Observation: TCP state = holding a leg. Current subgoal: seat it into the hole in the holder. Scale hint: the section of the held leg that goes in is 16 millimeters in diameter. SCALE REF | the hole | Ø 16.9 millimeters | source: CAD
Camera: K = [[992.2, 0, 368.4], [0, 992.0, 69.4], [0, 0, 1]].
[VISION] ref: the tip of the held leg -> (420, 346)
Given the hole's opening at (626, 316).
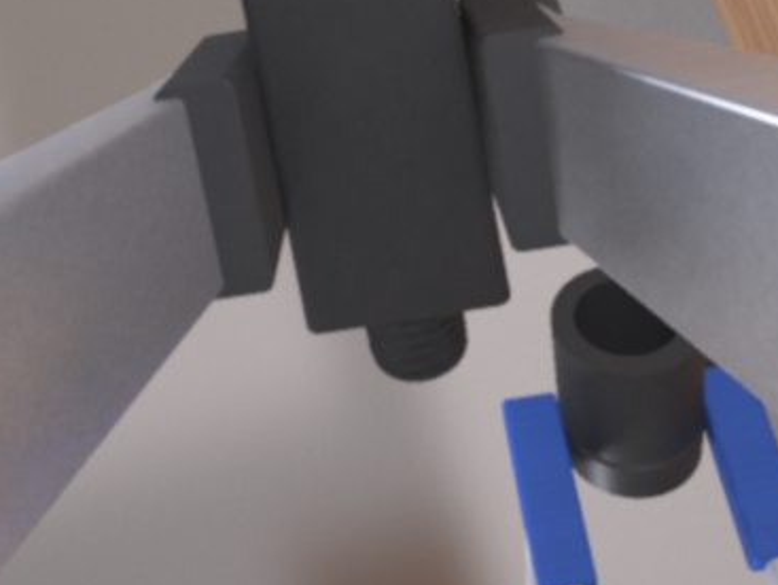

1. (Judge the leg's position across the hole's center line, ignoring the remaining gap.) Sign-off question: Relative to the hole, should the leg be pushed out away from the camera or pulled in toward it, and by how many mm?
Out away from the camera, 6 mm
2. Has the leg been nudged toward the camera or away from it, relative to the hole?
Toward it
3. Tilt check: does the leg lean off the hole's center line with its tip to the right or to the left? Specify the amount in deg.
0 degrees
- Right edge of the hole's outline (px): (679, 311)
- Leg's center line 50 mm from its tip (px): (369, 84)
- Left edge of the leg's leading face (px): (375, 349)
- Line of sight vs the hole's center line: 44 degrees
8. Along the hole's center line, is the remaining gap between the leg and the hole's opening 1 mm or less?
No
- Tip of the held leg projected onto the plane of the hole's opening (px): (423, 361)
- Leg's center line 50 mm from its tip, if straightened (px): (369, 84)
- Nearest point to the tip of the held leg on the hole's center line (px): (625, 299)
